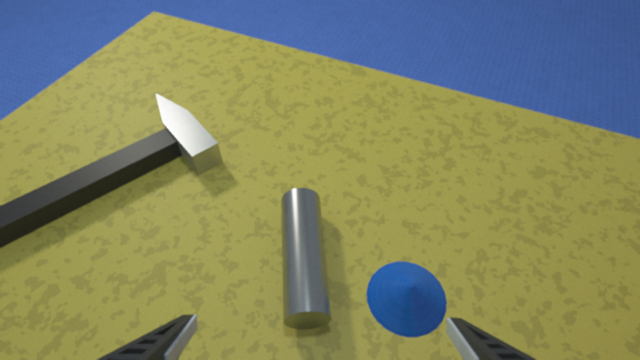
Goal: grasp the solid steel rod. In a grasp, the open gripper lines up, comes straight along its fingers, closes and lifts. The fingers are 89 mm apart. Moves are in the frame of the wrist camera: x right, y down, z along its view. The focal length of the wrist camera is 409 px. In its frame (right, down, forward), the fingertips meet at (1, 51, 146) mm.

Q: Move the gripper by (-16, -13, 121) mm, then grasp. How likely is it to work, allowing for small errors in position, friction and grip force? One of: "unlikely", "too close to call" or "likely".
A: unlikely

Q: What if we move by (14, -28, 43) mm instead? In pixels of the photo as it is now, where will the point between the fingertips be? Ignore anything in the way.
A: (351, 231)

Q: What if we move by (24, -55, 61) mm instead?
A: (368, 173)

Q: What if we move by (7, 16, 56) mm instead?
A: (335, 316)

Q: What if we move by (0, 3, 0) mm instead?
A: (321, 332)

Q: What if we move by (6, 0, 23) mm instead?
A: (335, 304)

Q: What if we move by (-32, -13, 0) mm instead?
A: (231, 287)
